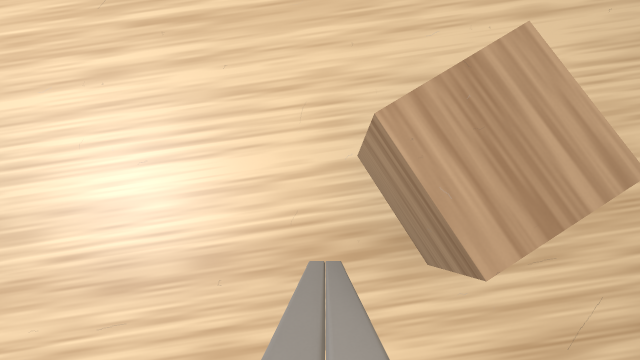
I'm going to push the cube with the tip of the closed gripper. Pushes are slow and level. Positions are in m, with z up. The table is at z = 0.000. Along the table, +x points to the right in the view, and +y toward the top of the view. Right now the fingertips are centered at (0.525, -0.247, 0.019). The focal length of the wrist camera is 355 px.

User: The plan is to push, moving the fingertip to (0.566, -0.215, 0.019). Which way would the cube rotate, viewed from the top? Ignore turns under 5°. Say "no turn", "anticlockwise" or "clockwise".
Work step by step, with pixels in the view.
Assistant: The push goes from (325, 272) to (431, 189).
In the view, it goes mostly right.
The center of mass is at (469, 163). Projected to the push's height, it's at (460, 168).
The push's line passes through the center of mass.
Pushing right, through the center of mass, slides it with almost no turn.
Answer: no turn
